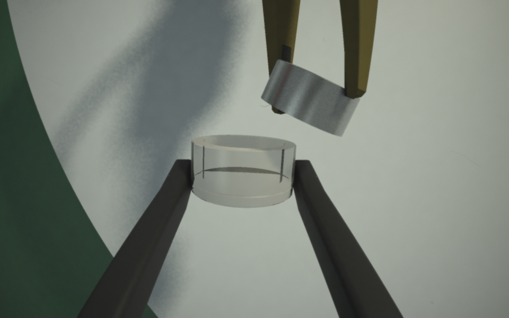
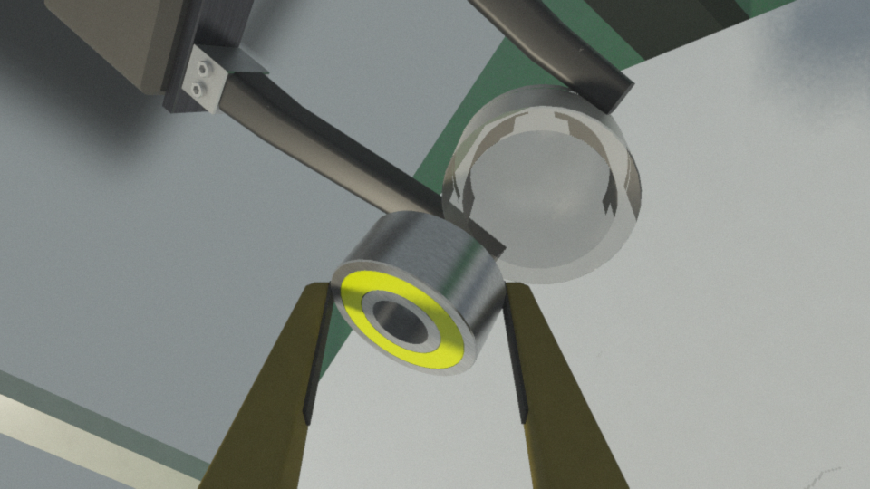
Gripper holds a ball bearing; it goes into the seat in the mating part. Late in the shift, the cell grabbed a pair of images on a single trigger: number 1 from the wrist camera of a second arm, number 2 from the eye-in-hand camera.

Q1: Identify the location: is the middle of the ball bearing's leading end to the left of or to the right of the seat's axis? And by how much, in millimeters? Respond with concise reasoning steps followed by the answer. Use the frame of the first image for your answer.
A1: Leading end at [302, 115], seat at [244, 141]
Gap along the axis ≈ 14.2 mm
Pushed straight in, it lands at [299, 148]
Its miss has a component of 56.0 px to the right
Scale that way ≈ 2.23 px/mm
Offset = 56.0 / 2.23 = 25.1 mm
Answer: Right, 25.1 mm
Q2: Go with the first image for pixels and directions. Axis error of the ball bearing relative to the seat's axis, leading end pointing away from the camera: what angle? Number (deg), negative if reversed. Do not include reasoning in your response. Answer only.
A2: 6
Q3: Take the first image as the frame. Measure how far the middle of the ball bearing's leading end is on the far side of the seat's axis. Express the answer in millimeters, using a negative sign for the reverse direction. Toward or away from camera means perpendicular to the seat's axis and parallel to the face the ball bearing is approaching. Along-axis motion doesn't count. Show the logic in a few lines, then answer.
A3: The first image: leading end at [302, 115], seat at [244, 141]
The second image: leading end at [434, 271], seat at [537, 204]
Let g be the gap along the axis, d the offset away from the first image's camera, and s the offset to the right in the first image
s ≈ 25.1 mm
In the first image it looks 12.0 mm out along the axis: 0.99 g + 0.14 d - 0.01 s = 12.0
In the second image it looks -25.1 mm across the axis (right is positive): 0.77 d - 0.64 s = -25.1
Solving: g = 14.0 mm, d = -11.7 mm
Answer: -11.7
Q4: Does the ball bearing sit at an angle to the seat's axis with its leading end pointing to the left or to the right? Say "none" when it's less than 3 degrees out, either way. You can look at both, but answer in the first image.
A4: Left
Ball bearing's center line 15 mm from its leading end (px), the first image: [317, 83]
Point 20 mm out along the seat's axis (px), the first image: [246, 98]
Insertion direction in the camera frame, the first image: [-0.05, 0.98, 0.19]
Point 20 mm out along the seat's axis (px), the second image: [536, 243]
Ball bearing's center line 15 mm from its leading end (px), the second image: [405, 315]
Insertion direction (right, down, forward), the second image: [0.18, -0.50, 0.85]
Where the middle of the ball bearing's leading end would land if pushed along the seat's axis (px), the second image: [443, 243]
